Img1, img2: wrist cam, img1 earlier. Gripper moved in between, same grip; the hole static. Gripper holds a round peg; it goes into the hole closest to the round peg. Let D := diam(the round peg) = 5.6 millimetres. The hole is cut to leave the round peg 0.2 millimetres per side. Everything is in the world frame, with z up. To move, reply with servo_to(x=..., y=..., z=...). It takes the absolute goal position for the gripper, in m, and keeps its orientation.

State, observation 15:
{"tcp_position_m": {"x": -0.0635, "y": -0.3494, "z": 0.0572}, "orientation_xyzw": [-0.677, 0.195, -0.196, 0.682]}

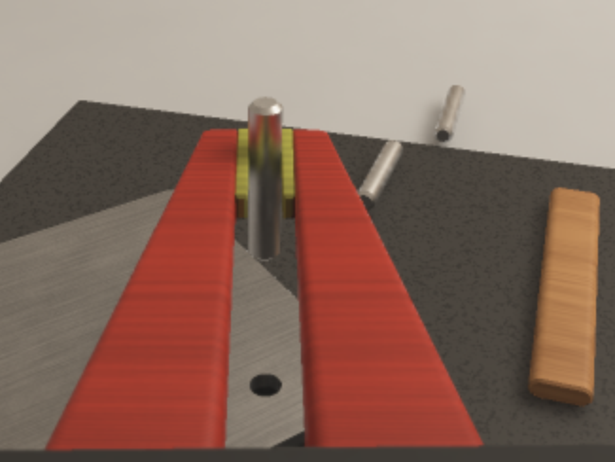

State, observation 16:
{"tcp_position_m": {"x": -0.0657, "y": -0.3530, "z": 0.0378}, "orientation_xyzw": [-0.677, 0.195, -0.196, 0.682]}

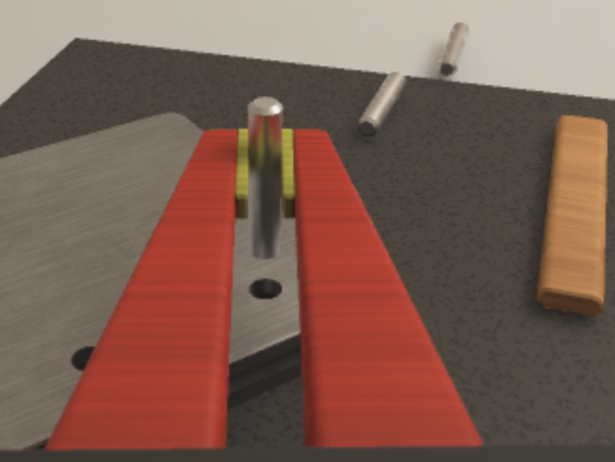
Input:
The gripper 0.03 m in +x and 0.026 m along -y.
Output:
servo_to(x=-0.0357, y=-0.3790, z=0.0378)
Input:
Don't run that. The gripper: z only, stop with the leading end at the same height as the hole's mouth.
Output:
servo_to(x=-0.0657, y=-0.3530, z=0.0300)
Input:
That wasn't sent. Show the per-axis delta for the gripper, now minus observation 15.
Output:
{"x": -0.0022, "y": -0.0036, "z": -0.0194}
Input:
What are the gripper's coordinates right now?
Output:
{"x": -0.0657, "y": -0.3530, "z": 0.0378}
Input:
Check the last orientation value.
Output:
[-0.677, 0.195, -0.196, 0.682]
